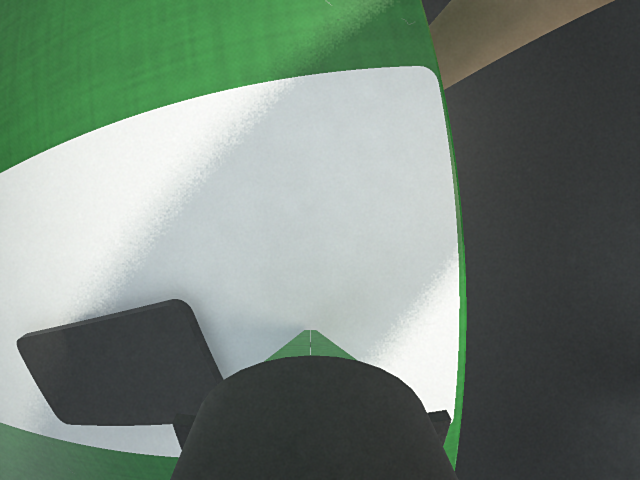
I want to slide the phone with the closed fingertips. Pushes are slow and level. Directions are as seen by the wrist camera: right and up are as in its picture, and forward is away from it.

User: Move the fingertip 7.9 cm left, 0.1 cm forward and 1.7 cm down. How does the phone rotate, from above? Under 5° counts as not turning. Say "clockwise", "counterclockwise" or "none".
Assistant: none

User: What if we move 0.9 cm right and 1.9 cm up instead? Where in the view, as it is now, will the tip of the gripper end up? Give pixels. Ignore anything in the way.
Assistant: (330, 303)
